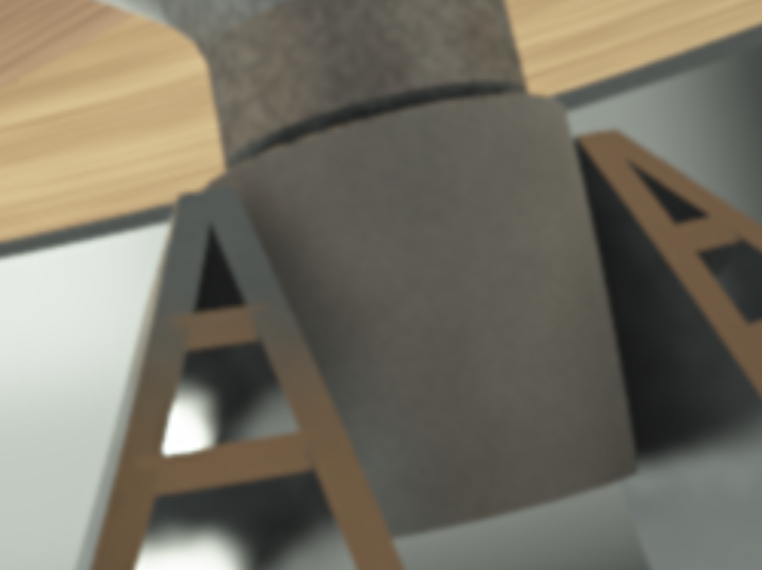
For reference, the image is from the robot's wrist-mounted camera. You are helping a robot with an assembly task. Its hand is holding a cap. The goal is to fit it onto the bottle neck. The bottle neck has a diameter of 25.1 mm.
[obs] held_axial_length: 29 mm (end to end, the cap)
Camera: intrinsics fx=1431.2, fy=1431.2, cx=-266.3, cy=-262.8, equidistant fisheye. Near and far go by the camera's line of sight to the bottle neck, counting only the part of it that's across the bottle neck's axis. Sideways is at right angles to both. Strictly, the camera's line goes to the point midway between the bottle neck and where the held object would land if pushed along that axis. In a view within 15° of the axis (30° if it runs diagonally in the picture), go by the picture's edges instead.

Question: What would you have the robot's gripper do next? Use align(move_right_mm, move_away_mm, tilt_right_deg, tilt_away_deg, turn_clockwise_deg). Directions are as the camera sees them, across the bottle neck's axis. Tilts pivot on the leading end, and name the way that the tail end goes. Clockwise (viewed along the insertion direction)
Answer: align(0.0, 0.0, 0, 0, 0)

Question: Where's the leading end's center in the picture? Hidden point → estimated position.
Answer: [382, 158]

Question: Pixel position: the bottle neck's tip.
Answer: [379, 142]

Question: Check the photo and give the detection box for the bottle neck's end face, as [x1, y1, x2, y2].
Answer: [232, 89, 523, 186]

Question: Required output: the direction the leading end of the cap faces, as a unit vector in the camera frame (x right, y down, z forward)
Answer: [-0.04, -0.84, 0.53]

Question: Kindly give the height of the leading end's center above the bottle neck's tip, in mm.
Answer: 1.3 mm

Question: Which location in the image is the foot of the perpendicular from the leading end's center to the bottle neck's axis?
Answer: [382, 158]

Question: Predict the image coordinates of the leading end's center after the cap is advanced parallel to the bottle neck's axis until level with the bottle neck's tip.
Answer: [379, 142]

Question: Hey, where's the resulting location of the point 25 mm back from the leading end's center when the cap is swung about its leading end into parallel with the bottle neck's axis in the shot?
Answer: [435, 470]

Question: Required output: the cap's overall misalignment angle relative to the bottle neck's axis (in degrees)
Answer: 0 degrees
